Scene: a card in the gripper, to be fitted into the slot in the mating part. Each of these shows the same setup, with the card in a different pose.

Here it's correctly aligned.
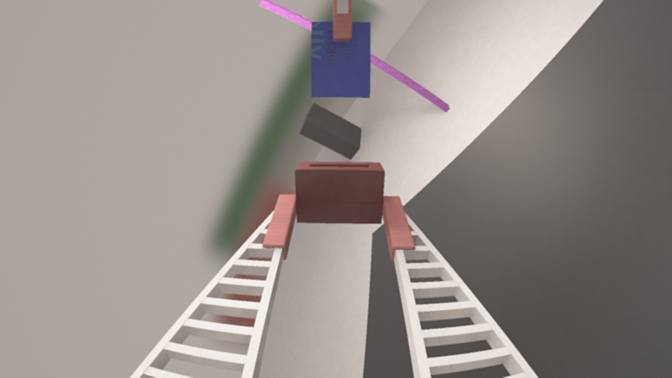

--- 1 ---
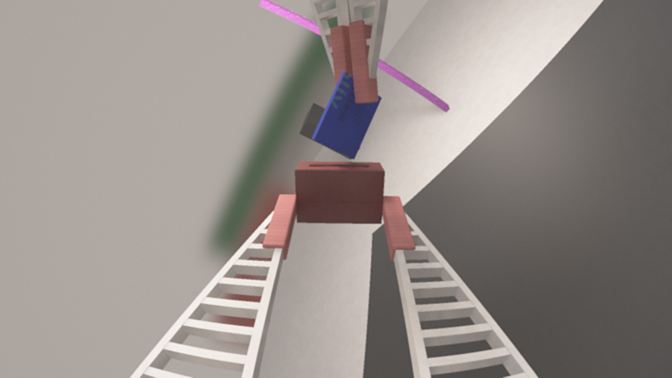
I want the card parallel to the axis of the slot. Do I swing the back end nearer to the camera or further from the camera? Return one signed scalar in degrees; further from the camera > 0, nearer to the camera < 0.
-14

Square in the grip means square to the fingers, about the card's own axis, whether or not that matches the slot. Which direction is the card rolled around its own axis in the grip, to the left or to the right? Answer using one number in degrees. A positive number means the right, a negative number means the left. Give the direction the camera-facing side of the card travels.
-6

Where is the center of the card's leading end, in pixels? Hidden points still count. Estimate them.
(333, 149)

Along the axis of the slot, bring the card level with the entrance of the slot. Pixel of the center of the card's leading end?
(333, 163)

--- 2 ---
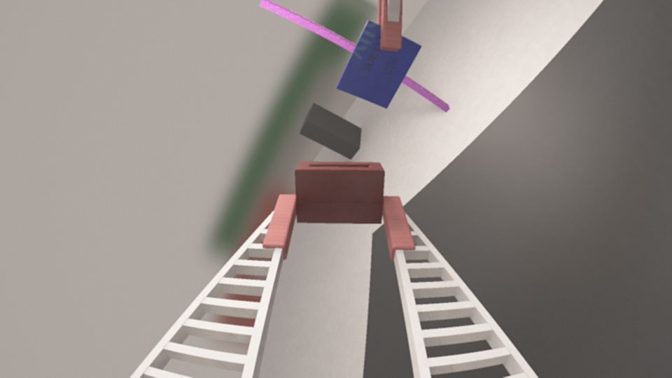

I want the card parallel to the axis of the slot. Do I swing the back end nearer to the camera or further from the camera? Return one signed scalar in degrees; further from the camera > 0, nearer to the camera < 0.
21

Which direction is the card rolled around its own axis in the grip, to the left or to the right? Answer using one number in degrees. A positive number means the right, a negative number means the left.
10

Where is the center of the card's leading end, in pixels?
(361, 98)

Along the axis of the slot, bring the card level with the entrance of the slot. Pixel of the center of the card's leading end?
(360, 162)

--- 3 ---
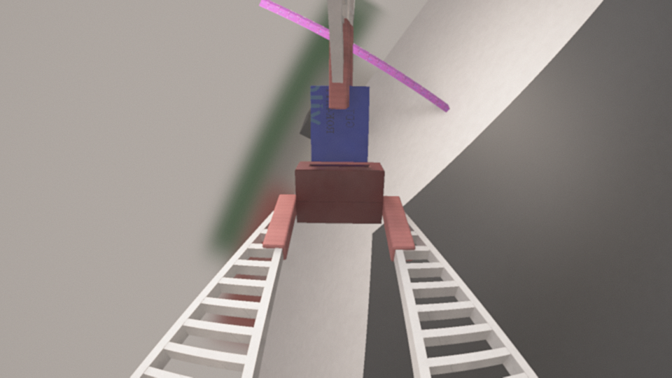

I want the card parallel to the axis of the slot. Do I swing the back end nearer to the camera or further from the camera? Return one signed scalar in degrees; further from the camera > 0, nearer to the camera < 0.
0

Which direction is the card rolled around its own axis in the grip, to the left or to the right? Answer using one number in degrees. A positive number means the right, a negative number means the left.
9

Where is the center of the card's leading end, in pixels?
(339, 161)

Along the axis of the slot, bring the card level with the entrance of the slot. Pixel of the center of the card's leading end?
(339, 165)

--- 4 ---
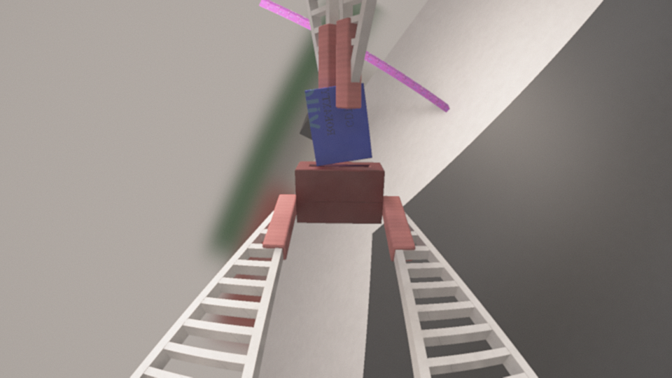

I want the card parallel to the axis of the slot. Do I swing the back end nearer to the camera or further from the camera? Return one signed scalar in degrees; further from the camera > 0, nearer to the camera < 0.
2

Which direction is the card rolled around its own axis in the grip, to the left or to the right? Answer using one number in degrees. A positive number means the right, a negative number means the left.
-31

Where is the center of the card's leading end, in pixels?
(344, 161)

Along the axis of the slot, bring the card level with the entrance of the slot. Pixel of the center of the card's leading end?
(344, 165)

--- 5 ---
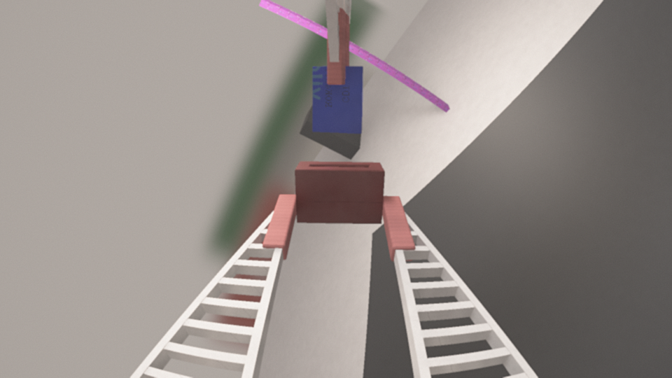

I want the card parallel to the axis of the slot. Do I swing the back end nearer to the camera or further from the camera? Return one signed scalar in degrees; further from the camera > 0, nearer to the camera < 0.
0

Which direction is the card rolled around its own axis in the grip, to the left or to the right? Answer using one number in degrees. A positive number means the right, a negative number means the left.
0

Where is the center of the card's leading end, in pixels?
(336, 132)

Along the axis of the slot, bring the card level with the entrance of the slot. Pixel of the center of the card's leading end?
(336, 156)

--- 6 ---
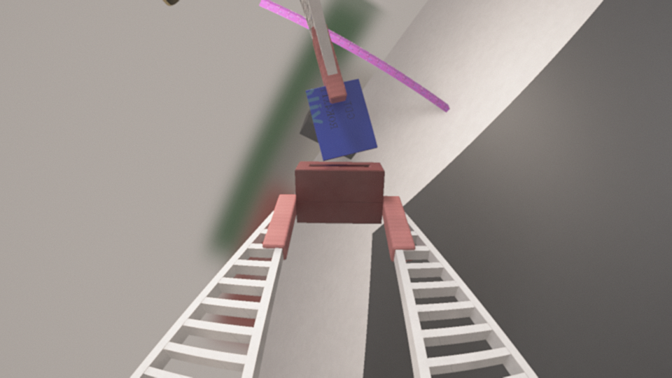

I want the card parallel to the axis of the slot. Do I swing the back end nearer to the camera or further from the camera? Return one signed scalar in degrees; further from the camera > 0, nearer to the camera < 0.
-17

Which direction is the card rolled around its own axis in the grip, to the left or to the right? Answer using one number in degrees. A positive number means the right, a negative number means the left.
0

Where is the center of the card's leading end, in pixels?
(350, 154)

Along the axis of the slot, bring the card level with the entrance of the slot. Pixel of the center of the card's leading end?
(350, 165)

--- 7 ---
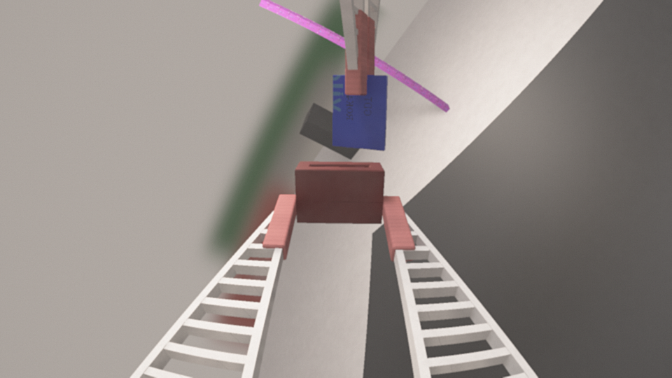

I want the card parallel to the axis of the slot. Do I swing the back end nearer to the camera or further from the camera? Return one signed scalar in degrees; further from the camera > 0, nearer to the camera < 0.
2

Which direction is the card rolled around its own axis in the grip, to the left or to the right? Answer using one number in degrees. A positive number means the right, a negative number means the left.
0

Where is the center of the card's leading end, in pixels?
(358, 147)

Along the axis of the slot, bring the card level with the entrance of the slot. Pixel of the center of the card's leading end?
(358, 162)
